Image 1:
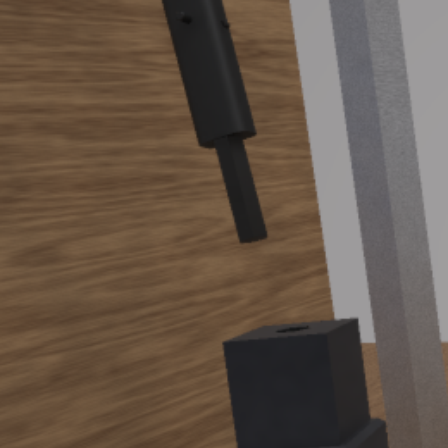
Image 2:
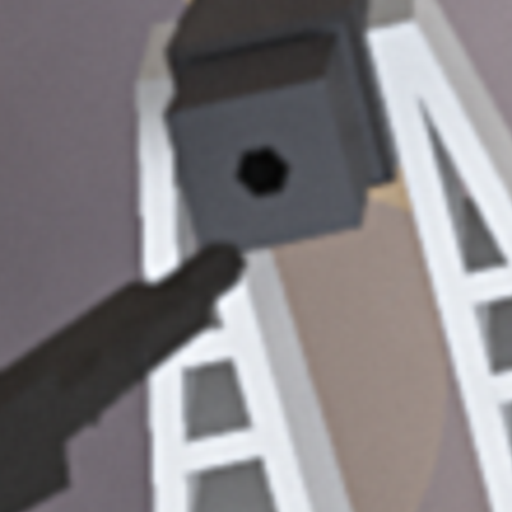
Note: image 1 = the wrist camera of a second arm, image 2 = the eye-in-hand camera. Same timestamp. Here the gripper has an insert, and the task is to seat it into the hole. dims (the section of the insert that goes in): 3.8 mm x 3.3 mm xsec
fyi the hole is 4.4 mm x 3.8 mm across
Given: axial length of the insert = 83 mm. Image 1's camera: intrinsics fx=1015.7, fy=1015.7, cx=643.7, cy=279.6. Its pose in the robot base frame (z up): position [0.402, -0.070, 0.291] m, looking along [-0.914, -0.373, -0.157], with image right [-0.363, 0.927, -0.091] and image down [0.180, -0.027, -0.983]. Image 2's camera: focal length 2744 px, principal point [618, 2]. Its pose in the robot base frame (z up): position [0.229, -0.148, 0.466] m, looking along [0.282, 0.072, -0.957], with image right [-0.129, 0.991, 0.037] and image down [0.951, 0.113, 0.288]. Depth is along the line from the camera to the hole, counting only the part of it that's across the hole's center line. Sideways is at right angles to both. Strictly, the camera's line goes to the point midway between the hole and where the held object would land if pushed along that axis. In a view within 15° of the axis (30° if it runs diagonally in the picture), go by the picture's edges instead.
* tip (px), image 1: [253, 239]
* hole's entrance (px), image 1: [293, 329]
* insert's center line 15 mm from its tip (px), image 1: [223, 121]
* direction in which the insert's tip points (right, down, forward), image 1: [0.26, 0.96, -0.04]
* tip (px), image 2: [224, 263]
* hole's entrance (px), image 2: [262, 172]
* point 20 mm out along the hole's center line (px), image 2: [233, 261]
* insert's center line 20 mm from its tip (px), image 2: [126, 336]
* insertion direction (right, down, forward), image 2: [-0.02, -0.25, 0.97]
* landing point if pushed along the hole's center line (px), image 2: [242, 211]
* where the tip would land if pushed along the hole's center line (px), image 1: [266, 334]
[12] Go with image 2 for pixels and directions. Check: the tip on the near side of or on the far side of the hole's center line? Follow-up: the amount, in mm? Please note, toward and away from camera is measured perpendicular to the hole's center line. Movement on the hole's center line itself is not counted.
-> 3 mm to the far side
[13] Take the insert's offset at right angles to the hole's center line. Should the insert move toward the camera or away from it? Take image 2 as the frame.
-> toward
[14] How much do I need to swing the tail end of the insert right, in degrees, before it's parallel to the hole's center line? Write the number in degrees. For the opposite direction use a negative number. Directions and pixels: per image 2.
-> 13
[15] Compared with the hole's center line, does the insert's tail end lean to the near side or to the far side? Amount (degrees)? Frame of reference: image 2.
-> 1° to the near side
